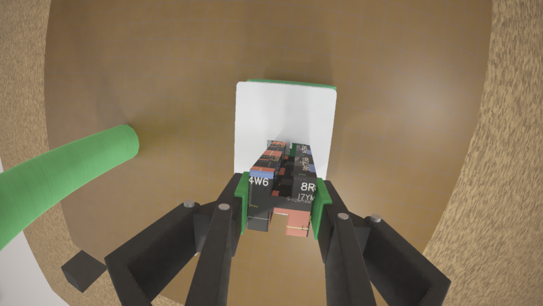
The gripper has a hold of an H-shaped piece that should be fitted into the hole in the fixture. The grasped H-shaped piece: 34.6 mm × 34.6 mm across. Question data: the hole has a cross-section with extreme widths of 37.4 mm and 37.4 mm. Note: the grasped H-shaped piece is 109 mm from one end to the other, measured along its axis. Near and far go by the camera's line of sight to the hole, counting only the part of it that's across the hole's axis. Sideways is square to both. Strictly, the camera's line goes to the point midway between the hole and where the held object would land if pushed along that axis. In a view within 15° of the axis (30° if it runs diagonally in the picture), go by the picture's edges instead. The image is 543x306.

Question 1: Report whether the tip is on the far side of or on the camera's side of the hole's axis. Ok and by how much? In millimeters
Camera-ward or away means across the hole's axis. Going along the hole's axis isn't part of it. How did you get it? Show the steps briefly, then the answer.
Tip at (289, 160), hole at (284, 160)
Gap along the axis ≈ 4.3 mm
Pushed straight in, it lands at (290, 159)
Its miss has a component of 3.1 px towards the camera
Scale that way ≈ 0.96 px/mm
Offset = 3.1 / 0.96 = 3.2 mm
So: Camera's side, 3.2 mm
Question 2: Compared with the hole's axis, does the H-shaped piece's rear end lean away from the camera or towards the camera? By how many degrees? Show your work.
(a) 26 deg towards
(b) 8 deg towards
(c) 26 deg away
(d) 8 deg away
Tip at (289, 160)
50 mm back along its center line: (286, 175)
If it were straight, that would be at (280, 182)
The difference has a component of 8.5 px towards the camera
At about 1.19 px/mm, that's 8.5 / 1.19 = 7.1 mm
Its rear end leans asin(7.1 / 50) = 8° that way, so its tip points away from the camera
So: b
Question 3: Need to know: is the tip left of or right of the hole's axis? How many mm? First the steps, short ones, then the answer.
Tip at (289, 160), hole at (284, 160)
Gap along the axis ≈ 4.3 mm
Pushed straight in, it lands at (290, 159)
Its miss has a component of 4.4 px right
Scale that way ≈ 1.03 px/mm
Offset = 4.4 / 1.03 = 4.3 mm
So: Right, 4.3 mm
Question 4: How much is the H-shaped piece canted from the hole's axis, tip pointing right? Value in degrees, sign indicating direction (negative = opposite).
-2
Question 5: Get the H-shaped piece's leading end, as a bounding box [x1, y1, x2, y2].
[271, 142, 308, 178]
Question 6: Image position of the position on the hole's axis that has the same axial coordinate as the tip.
(284, 162)
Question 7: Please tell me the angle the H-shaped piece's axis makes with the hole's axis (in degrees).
8 deg
